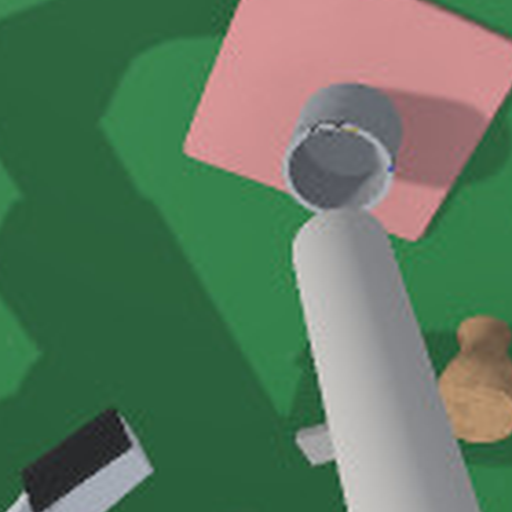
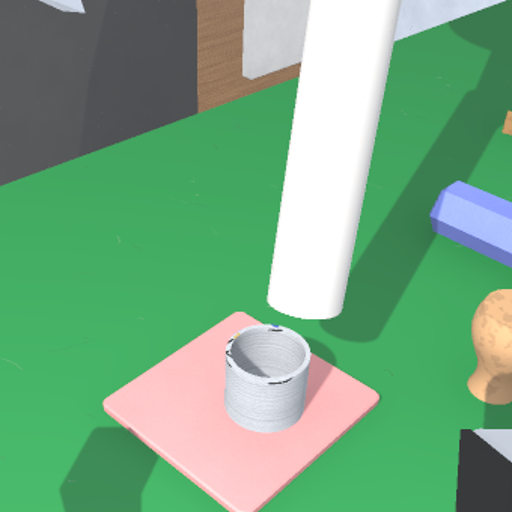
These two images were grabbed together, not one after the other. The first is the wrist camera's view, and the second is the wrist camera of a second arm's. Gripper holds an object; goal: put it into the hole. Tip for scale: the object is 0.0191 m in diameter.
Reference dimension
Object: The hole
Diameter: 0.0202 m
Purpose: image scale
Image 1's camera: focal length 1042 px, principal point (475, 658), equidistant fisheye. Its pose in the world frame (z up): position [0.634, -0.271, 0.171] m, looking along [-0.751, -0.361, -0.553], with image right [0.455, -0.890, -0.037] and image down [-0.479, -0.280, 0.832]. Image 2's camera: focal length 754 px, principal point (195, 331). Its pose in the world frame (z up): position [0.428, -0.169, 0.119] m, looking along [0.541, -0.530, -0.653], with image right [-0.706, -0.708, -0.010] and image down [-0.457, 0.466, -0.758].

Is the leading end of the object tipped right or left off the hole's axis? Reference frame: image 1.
left
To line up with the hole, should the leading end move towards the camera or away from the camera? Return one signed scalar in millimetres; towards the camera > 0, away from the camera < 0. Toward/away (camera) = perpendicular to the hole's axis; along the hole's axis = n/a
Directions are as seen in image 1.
7.1
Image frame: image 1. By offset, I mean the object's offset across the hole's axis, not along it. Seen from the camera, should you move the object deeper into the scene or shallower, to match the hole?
Shallower
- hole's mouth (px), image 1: (337, 171)
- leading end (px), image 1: (340, 247)
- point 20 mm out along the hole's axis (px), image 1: (322, 222)
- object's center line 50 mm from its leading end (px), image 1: (386, 415)
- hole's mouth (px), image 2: (268, 351)
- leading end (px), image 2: (304, 303)
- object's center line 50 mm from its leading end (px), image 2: (338, 102)
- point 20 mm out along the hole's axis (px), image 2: (272, 293)
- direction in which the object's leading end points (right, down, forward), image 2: [-0.09, 0.90, 0.43]
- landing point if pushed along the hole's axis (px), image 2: (299, 352)
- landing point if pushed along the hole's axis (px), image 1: (350, 204)
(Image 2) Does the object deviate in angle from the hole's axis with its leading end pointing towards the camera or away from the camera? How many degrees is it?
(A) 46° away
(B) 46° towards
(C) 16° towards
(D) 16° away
C
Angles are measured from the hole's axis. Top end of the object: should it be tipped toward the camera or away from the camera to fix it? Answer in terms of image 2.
toward
